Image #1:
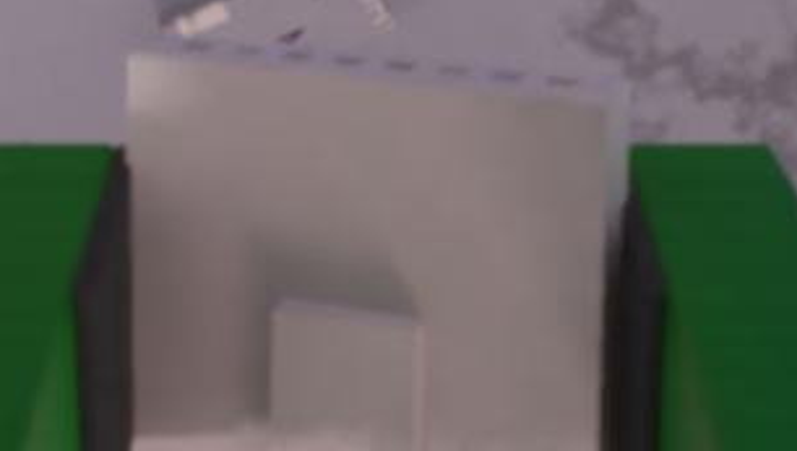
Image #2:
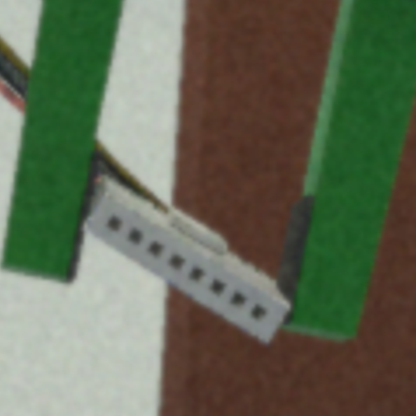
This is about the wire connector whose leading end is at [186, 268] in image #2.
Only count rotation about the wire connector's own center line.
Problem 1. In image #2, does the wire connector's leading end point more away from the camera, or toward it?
Toward

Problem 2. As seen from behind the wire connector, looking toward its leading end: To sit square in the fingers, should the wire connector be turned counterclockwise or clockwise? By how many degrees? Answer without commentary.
20° clockwise
